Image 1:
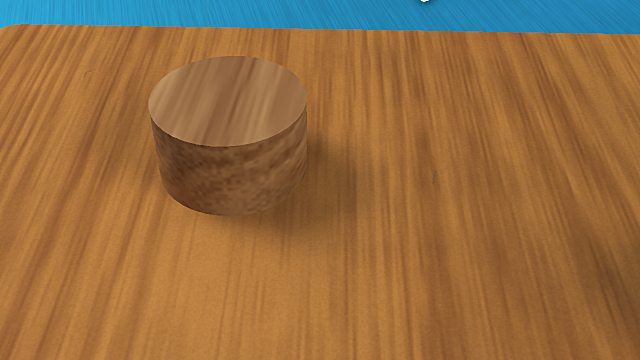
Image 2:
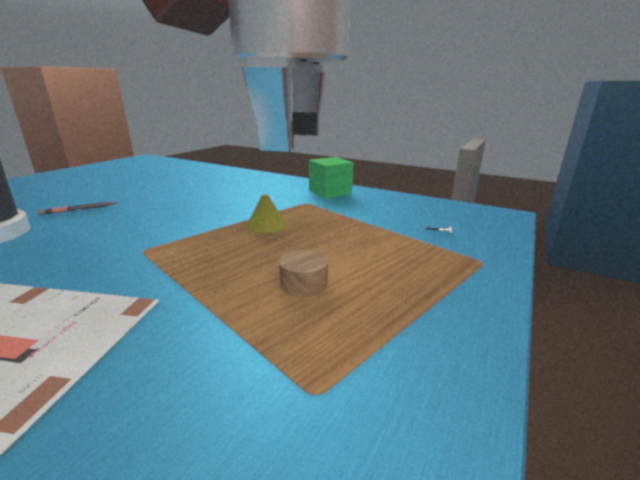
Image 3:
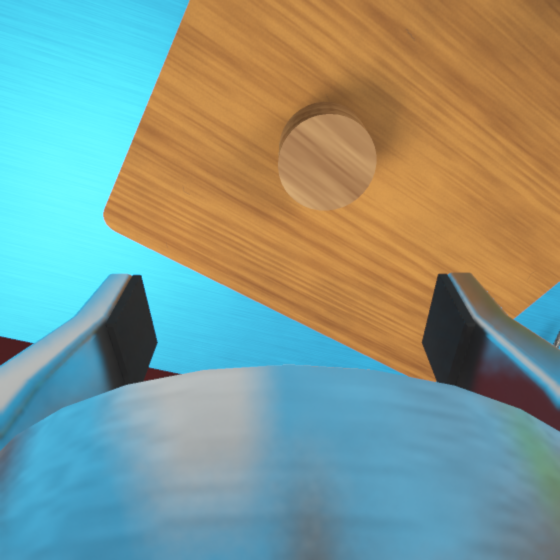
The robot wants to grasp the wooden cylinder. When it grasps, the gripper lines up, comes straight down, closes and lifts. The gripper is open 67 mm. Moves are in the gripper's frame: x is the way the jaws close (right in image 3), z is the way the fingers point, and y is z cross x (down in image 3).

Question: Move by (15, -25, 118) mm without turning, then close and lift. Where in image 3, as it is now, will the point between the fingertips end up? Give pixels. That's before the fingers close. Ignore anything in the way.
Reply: (323, 97)

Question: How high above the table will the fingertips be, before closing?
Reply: 16 mm

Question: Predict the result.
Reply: A finger catches its edge, and pushes it aside.

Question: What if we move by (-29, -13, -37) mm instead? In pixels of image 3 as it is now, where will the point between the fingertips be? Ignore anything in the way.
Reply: (99, 392)

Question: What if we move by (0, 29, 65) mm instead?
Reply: (288, 267)
